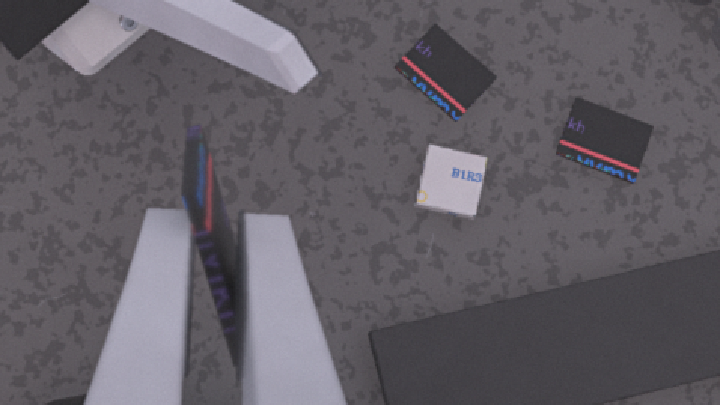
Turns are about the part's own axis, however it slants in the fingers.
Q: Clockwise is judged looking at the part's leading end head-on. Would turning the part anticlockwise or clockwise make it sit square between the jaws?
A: Anticlockwise
